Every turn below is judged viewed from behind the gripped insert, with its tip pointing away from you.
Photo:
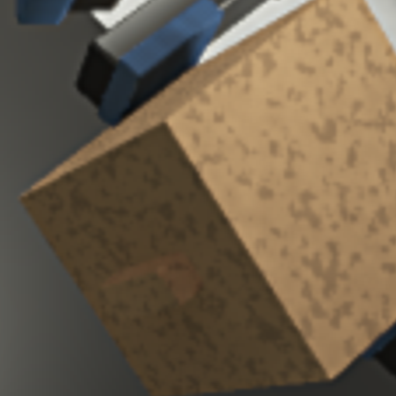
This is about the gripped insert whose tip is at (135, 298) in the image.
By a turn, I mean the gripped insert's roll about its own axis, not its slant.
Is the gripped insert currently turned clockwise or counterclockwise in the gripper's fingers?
Counterclockwise
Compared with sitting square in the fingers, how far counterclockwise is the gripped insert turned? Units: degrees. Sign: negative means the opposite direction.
+24
